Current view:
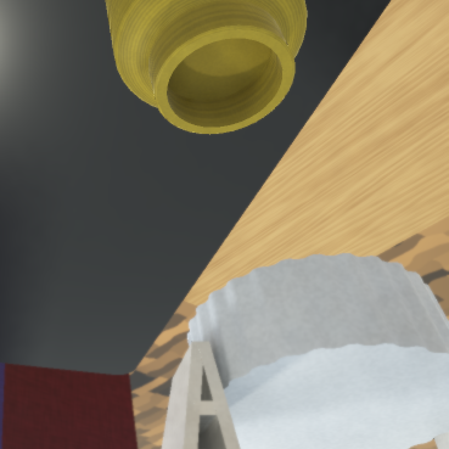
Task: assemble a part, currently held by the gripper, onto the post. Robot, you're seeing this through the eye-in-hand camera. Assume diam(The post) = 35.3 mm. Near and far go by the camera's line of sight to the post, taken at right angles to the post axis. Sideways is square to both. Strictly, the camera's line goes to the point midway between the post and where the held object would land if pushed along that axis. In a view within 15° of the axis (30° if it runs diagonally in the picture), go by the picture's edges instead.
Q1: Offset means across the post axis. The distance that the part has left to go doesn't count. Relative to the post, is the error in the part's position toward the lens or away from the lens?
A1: Away from the lens
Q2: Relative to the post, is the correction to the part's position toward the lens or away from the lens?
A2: Toward the lens
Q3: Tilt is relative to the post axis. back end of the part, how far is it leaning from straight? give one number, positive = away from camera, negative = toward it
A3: -3°
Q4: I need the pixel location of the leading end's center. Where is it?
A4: (304, 326)
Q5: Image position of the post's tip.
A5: (223, 85)
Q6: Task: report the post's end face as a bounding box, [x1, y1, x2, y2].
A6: [157, 29, 292, 133]
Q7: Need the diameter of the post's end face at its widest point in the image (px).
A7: 139
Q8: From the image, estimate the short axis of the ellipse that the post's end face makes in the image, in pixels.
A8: 98
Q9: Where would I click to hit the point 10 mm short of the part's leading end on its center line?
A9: (322, 375)
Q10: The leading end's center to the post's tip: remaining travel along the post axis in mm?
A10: 66.2 mm
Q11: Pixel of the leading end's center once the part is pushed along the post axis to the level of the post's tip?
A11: (225, 102)
